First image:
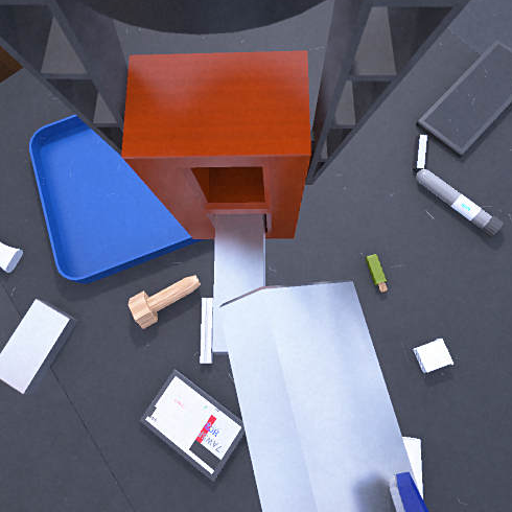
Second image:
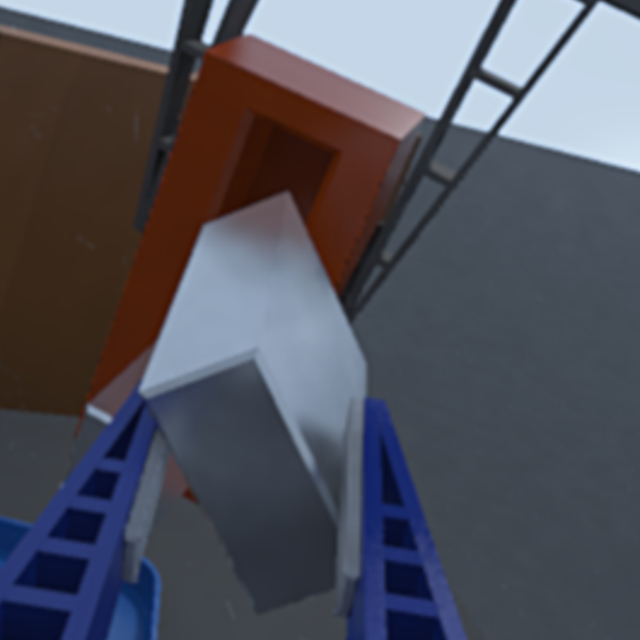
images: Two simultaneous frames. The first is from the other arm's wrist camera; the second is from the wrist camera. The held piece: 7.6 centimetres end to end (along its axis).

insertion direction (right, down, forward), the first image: [0.00, -0.96, 0.27]
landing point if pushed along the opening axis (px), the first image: (286, 189)

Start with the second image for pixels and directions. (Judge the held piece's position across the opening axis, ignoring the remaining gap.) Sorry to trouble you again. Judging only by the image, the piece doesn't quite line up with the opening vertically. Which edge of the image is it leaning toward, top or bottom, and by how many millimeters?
Bottom, 5.7 mm

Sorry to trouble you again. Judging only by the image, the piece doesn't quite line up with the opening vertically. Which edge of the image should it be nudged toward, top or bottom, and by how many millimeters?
Top, 5.7 mm
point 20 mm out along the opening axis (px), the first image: (230, 252)
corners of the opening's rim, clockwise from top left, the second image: (251, 117), (332, 155), (268, 311), (193, 274)
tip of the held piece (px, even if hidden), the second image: (286, 293)

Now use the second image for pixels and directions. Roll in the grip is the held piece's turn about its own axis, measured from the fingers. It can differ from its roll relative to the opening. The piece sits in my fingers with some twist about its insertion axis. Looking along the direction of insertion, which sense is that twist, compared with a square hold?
Counterclockwise

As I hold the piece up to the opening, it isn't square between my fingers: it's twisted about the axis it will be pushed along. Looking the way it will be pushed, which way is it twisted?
Counterclockwise
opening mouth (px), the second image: (259, 217)
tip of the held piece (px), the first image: (288, 290)
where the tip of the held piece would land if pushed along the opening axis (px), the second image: (327, 247)
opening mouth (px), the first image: (231, 191)
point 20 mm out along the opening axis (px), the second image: (230, 242)

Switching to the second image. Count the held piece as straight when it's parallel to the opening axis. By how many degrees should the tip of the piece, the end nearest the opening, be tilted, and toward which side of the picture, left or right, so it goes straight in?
14.5° to the right

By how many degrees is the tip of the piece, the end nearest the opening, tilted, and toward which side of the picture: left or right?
14.5° to the left
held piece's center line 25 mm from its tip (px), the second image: (279, 343)

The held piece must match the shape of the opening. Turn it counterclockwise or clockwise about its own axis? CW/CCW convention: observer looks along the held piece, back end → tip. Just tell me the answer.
clockwise

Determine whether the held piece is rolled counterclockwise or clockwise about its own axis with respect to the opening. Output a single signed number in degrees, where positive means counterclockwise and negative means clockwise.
44.7

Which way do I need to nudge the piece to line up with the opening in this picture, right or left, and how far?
Left, 16.9 mm

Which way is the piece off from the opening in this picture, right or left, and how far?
Right, 16.9 mm

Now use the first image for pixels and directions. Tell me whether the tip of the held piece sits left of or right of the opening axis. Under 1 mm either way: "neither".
right

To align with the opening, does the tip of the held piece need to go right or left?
left
